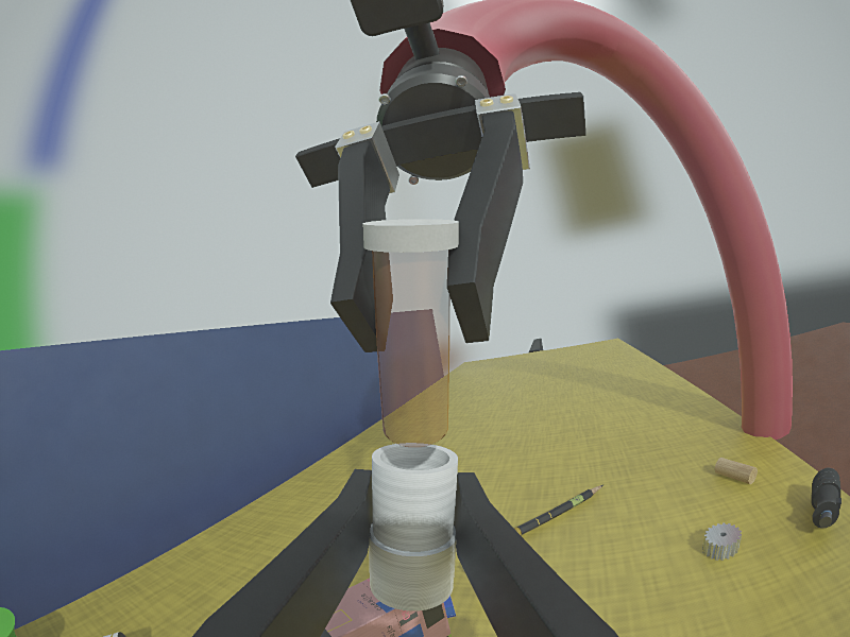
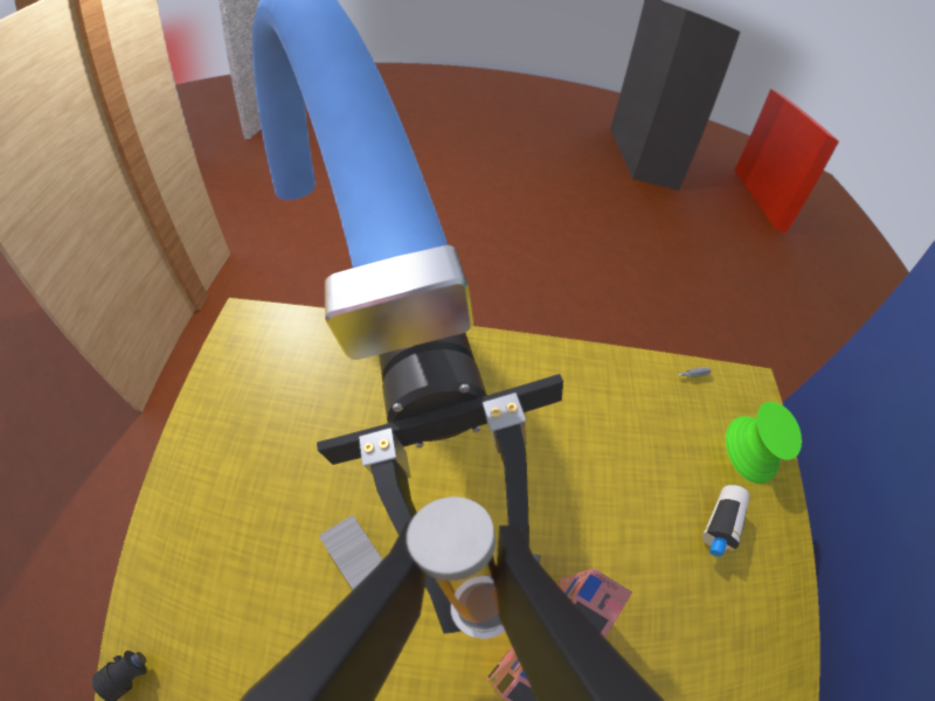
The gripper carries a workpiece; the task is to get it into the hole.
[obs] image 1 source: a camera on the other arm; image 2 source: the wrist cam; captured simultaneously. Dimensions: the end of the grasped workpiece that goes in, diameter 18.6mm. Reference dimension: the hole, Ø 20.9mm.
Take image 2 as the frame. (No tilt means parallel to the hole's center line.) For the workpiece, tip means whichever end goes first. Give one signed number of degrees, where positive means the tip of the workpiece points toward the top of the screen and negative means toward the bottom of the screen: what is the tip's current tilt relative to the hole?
-18
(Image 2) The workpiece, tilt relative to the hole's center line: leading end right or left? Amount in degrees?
2° right
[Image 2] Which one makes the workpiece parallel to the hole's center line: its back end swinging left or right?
right
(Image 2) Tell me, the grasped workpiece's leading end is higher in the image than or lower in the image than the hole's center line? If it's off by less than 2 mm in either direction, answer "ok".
higher
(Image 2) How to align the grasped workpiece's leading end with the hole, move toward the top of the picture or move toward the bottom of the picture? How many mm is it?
3 mm down
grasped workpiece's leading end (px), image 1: [415, 429]
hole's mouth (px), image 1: [415, 456]
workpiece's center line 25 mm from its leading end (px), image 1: [413, 350]
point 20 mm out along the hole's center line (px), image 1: [416, 392]
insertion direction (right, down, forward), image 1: [-0.03, 1.00, 0.00]
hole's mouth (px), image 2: [483, 607]
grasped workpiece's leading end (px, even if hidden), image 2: [479, 600]
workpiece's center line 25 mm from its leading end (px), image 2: [468, 577]
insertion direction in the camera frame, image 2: [0.13, 0.55, 0.82]
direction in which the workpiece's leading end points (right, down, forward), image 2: [0.15, 0.78, 0.60]
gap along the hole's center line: 10 mm
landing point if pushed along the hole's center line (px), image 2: [481, 599]
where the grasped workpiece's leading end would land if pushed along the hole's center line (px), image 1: [414, 460]
